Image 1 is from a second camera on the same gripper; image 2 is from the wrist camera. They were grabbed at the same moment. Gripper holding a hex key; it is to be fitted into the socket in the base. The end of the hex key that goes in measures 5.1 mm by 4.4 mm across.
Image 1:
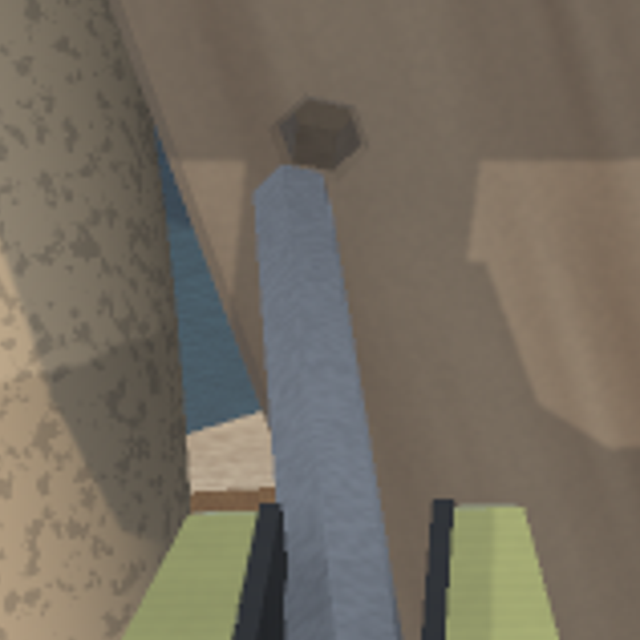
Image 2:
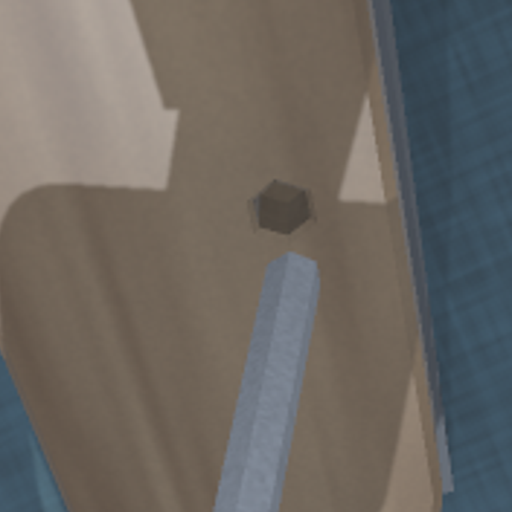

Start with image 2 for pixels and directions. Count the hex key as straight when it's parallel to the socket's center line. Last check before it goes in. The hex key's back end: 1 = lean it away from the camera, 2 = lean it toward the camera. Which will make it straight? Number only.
2
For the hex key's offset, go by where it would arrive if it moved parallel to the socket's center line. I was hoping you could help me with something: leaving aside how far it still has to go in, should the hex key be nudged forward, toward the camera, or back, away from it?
forward
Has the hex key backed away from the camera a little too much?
Yes
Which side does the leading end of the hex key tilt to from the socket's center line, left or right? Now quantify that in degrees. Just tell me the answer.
8.0 deg right
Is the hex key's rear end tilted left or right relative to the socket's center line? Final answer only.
Left
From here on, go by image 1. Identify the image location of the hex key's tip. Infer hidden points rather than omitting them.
(292, 198)
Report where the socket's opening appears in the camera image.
(319, 139)
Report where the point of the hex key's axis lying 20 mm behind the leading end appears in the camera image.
(310, 351)
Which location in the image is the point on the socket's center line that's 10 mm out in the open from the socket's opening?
(309, 217)
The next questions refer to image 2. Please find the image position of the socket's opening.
(282, 212)
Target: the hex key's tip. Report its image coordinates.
(294, 272)
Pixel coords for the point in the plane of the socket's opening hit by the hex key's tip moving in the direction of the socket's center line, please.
(293, 218)
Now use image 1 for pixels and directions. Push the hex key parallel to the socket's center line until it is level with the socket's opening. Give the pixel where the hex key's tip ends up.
(302, 132)
